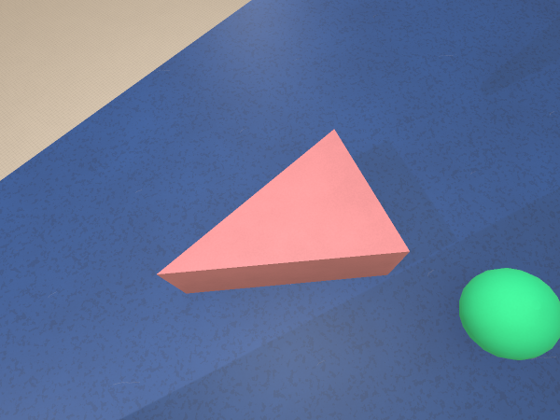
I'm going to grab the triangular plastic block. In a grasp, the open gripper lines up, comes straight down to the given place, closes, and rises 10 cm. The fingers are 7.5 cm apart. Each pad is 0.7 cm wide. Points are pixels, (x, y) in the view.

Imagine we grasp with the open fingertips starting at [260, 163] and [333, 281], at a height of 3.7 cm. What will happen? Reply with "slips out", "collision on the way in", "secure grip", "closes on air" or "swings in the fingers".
secure grip
